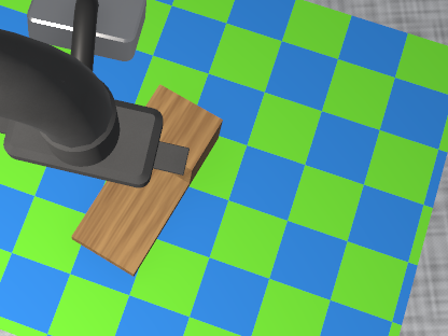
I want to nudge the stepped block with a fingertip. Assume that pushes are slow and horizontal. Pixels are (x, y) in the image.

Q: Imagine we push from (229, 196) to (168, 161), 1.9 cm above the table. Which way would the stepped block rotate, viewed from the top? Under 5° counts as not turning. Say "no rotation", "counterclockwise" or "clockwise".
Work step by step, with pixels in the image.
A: In the image, it goes mostly left.
The center of mass is at (162, 157).
The push's line passes through the center of mass.
Pushing left, through the center of mass, slides it with almost no turn.
Answer: no rotation
